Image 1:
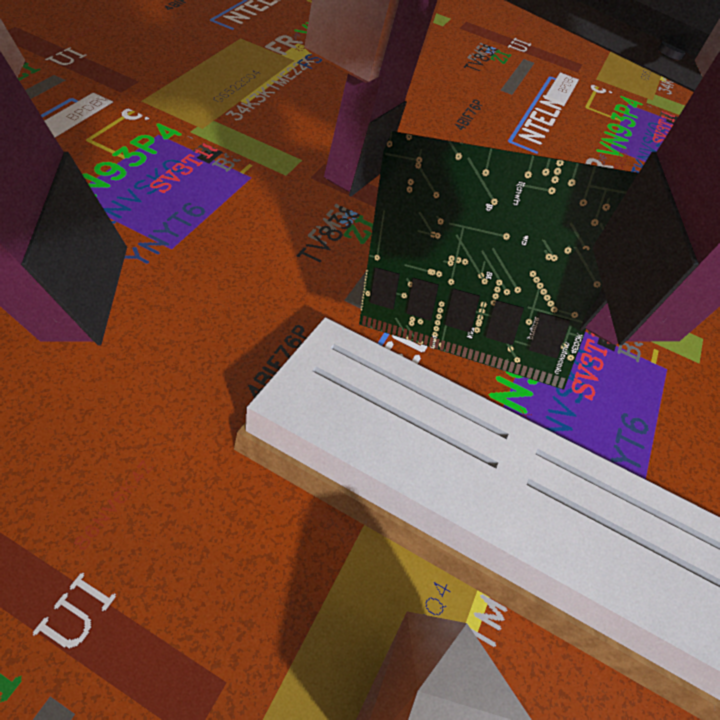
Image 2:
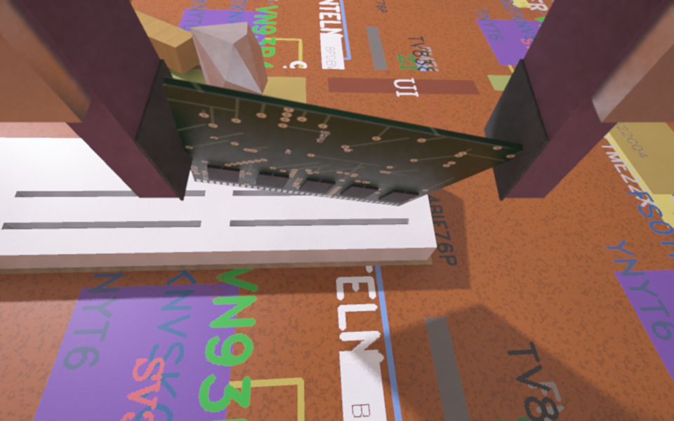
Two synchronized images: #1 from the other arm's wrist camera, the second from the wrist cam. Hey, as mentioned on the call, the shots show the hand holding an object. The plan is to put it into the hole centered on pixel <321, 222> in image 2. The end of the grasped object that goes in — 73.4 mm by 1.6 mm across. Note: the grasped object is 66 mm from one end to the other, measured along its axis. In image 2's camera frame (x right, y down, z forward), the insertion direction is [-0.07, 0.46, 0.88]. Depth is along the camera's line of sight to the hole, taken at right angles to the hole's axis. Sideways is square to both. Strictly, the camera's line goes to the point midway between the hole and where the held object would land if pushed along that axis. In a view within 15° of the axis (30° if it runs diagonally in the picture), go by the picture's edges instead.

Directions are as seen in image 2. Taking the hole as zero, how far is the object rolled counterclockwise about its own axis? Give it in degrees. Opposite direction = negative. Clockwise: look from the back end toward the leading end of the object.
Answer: -3
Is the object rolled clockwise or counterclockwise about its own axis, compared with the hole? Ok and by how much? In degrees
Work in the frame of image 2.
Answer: 3 degrees clockwise
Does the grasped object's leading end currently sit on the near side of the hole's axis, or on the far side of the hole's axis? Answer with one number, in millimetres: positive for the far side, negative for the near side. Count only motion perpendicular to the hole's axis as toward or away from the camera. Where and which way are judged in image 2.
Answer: -1
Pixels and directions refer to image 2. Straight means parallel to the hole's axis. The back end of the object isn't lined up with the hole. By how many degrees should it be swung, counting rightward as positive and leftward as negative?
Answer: -12°
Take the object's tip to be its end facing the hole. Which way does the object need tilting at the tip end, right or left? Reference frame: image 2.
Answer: Right
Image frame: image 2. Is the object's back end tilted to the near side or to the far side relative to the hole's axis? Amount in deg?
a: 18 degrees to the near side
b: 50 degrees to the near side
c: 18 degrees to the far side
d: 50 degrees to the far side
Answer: a
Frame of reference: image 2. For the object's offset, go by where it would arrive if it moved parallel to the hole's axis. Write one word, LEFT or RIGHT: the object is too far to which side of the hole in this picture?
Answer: LEFT
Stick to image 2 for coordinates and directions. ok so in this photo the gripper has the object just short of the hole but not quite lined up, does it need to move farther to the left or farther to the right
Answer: farther to the right
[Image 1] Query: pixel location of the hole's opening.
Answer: (417, 389)
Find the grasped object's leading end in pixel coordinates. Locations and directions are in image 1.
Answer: (454, 354)
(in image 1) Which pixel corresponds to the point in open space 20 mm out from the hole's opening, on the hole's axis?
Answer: (432, 355)
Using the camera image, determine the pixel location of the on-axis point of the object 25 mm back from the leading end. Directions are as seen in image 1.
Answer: (471, 285)
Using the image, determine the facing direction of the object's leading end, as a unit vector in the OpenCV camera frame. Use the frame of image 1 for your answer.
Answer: [-0.13, 0.88, 0.46]
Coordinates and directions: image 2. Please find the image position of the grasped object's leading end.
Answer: (304, 192)
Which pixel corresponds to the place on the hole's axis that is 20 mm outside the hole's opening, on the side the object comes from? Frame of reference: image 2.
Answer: (322, 198)
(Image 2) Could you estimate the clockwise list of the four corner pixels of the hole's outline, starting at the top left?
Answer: (230, 220), (408, 218), (409, 224), (229, 226)
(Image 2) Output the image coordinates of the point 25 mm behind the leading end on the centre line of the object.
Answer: (321, 174)
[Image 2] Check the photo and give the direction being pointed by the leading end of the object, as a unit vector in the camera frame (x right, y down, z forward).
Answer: [-0.29, 0.17, 0.94]
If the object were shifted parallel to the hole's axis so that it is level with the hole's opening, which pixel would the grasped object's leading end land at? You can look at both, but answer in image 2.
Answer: (305, 223)
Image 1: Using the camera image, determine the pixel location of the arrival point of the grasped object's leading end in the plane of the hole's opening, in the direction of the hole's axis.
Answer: (433, 397)
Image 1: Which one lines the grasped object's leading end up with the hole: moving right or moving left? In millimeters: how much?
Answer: 7 mm left
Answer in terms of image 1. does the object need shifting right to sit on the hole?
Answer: no
